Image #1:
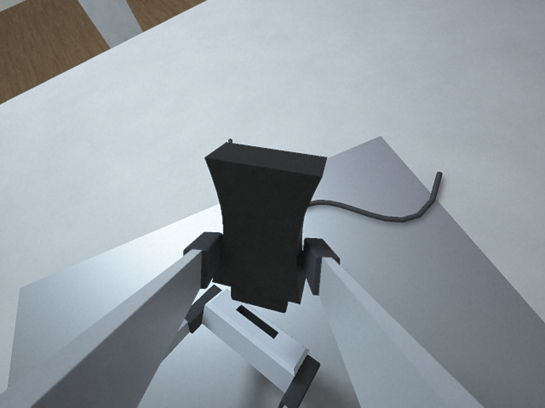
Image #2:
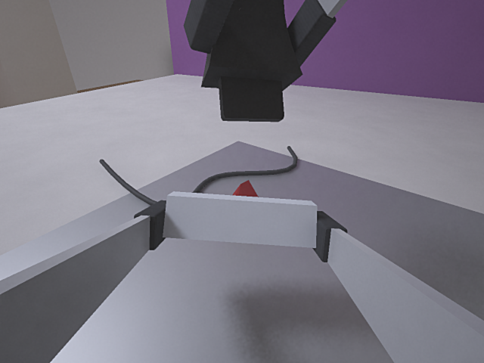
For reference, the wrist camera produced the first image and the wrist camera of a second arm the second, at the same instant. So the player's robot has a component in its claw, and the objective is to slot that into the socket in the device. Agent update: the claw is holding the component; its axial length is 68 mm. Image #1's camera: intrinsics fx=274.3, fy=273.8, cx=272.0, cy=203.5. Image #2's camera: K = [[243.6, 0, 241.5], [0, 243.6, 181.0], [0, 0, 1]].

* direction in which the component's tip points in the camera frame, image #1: [-0.07, 0.87, 0.50]

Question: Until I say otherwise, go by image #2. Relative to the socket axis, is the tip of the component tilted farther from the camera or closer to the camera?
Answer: farther

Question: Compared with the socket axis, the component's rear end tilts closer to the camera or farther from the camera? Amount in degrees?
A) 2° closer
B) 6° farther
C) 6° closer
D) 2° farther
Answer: C
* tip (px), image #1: [259, 303]
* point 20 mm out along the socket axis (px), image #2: [242, 151]

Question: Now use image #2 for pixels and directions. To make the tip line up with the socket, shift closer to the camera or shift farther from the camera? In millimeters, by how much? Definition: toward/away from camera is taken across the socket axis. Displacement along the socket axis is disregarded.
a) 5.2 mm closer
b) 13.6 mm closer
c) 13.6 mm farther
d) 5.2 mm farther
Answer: c

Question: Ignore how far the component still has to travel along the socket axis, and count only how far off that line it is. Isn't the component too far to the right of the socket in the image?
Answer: Yes

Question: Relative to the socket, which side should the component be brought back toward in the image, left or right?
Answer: Left

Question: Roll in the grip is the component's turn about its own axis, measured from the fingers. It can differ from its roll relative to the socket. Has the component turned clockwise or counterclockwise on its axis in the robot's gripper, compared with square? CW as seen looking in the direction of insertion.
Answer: clockwise
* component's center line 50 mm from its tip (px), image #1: [265, 205]
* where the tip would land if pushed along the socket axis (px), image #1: [246, 342]
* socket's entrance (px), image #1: [256, 321]

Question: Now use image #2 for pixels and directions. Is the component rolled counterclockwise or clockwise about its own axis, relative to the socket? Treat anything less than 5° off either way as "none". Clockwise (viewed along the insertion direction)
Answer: counterclockwise
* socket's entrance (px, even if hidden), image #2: [239, 197]

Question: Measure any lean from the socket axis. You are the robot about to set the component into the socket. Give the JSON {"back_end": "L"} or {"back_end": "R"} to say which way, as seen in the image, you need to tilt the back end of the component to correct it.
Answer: {"back_end": "R"}

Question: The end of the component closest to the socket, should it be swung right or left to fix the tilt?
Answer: It should be swung left.
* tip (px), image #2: [253, 120]
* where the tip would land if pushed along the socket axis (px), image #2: [248, 195]
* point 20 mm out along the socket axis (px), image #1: [265, 295]
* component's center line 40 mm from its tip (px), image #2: [245, 18]
